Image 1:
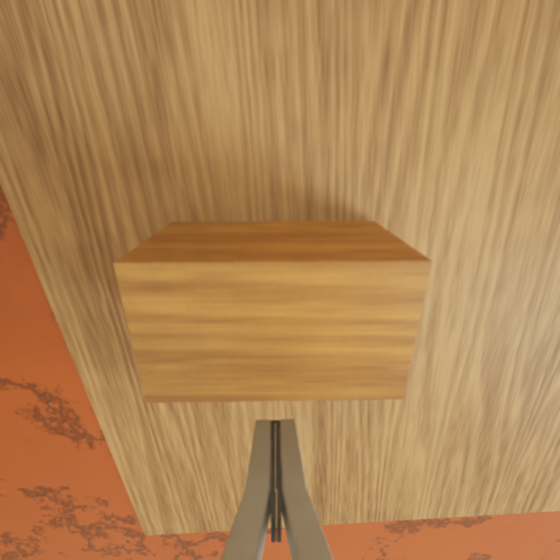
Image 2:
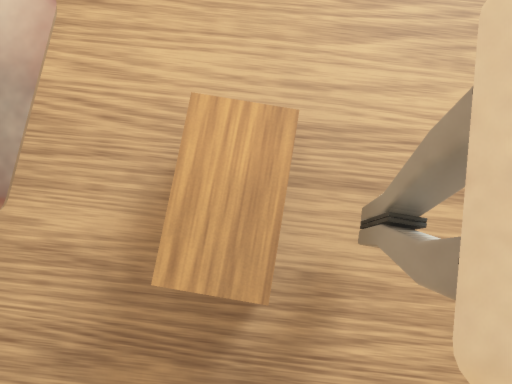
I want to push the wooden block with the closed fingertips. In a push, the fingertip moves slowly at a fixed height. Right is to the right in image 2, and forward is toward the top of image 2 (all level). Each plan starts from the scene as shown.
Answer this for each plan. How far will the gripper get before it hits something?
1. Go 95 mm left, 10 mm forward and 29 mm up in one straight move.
About 39 mm
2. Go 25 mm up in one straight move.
All the way
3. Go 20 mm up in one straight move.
All the way
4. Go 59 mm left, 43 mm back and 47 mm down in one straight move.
About 39 mm
